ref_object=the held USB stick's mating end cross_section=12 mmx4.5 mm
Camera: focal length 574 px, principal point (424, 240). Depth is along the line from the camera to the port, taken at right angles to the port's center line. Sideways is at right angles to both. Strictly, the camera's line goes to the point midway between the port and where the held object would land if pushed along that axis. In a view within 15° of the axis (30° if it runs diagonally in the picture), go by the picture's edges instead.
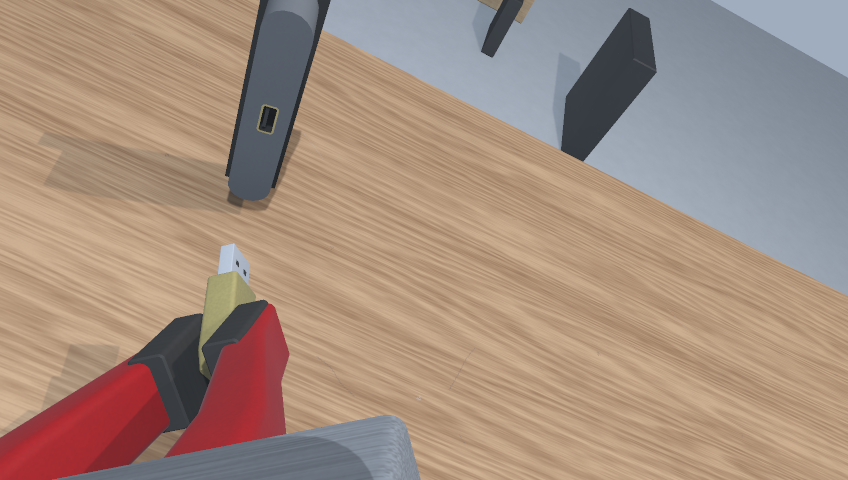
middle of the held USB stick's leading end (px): (235, 255)
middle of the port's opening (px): (267, 119)
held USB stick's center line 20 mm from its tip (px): (230, 308)
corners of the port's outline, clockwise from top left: (264, 105), (277, 109), (271, 133), (258, 129)
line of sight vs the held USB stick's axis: 52.5°
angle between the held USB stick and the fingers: 36.6°
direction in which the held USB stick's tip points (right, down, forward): [-0.12, -0.77, 0.62]

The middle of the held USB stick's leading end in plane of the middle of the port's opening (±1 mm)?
no
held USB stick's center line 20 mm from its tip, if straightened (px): (223, 307)
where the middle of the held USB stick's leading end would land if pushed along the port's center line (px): (268, 119)

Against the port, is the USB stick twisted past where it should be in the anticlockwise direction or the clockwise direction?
anticlockwise

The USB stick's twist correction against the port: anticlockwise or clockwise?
The twist correction is clockwise.

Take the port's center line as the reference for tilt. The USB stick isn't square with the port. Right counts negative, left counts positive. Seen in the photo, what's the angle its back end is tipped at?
-5.8°

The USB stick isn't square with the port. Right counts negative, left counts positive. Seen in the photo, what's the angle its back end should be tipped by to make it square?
5.8°

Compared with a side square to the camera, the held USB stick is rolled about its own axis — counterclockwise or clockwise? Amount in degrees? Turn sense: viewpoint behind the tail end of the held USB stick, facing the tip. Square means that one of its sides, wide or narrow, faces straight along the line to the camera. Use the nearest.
counterclockwise, 28.1°

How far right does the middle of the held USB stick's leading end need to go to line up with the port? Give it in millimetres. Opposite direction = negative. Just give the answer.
-0.3
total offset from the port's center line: 0.3 mm
